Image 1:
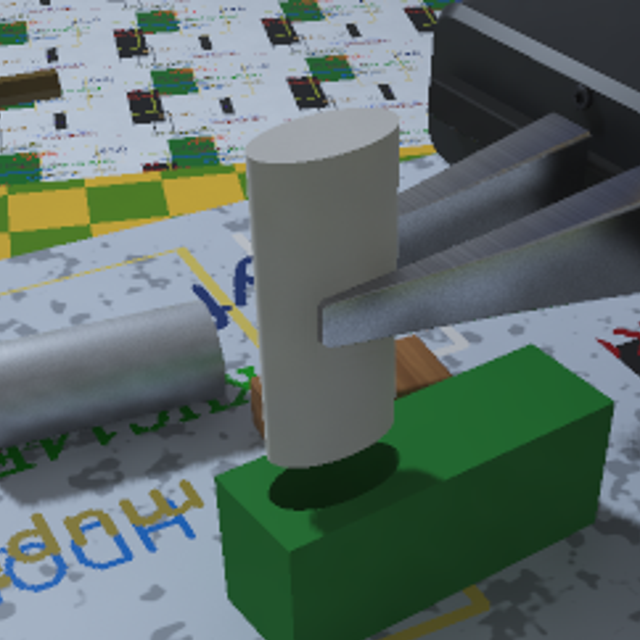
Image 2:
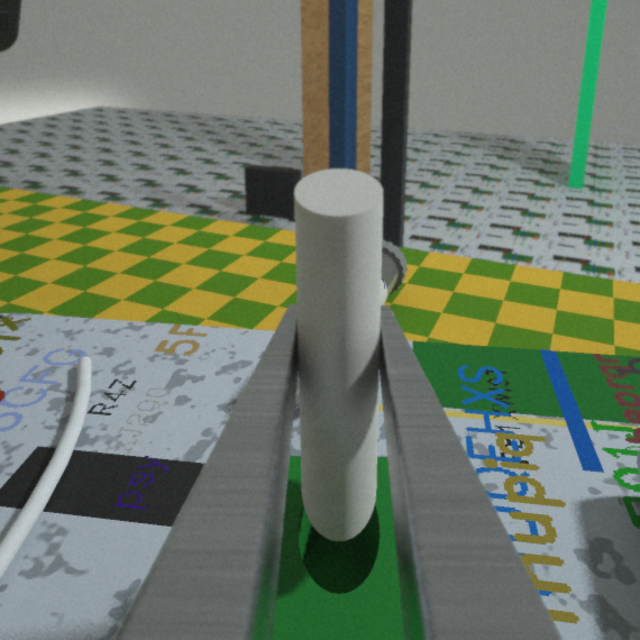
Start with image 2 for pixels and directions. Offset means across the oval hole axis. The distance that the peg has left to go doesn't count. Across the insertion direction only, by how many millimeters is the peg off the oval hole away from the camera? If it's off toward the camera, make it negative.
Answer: +0.8 mm
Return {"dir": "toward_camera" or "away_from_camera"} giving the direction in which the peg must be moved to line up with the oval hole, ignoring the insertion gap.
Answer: {"dir": "toward_camera"}
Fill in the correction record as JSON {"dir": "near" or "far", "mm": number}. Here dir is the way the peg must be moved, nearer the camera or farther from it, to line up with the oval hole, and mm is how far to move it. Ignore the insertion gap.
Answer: {"dir": "near", "mm": 0.8}
